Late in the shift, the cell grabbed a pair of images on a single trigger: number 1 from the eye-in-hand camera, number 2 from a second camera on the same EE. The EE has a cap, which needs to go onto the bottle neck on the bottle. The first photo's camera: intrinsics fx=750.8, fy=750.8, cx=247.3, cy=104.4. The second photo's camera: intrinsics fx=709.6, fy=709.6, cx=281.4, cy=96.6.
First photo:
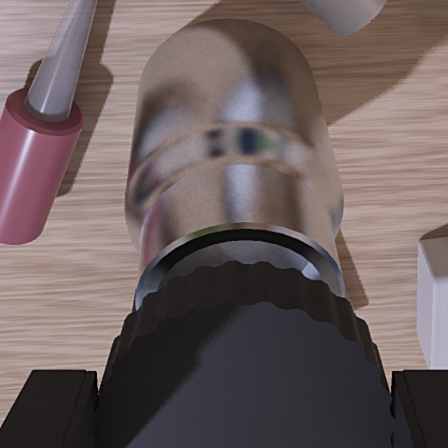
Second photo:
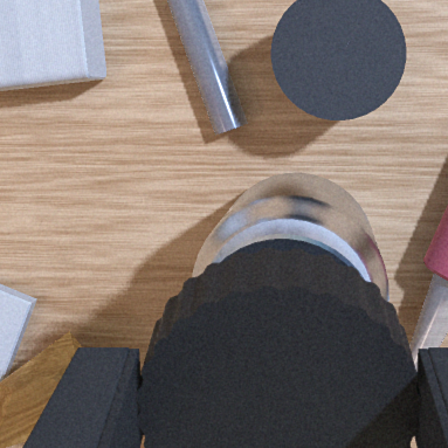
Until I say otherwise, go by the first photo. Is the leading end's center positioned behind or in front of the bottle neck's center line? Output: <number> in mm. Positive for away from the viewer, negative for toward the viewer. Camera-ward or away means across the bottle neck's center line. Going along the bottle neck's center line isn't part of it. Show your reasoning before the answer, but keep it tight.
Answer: The first photo: leading end at (244, 384), bottle neck at (241, 305)
The second photo: leading end at (279, 364), bottle neck at (282, 331)
Let g be the gap along the axis, d the offset away from the first photo's camera, and s the offset to the right in the first photo
s ≈ -0.3 mm
In the first photo it looks 13.0 mm out along the axis: 0.74 g + 0.68 d = 13.0
In the second photo it looks 5.5 mm out along the axis: 0.33 g - 0.93 d + 0.19 s = 5.5
Solving: g = 17.4 mm, d = 0.2 mm
Answer: 0.2
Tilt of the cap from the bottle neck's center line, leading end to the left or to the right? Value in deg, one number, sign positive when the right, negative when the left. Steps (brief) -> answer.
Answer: Leading end at (244, 384)
10 mm back along its center line: (244, 425)
If it were straight, that would be at (247, 437)
The difference has a component of 2.8 px to the left
At about 6.36 px/mm, that's 2.8 / 6.36 = 0.4 mm
Its rear end leans asin(0.4 / 10) = 2° that way, so its leading end points to the right
Answer: 2
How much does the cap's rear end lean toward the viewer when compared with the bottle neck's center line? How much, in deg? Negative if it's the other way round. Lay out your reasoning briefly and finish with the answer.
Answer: If it were straight, the cap would be seen about 53° from end-on
It's seen about 37° from end-on
Its rear end leans 53 - 37 = 16° toward the viewer, so its leading end points away from the viewer
Answer: 16
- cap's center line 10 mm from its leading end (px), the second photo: (278, 403)
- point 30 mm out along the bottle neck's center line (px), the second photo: (272, 394)
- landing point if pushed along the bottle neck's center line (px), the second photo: (284, 331)
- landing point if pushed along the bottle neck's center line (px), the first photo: (239, 305)
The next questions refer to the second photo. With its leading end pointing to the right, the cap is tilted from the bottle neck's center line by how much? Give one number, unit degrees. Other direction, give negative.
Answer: -6
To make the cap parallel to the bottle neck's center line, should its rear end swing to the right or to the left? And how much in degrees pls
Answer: 6° left
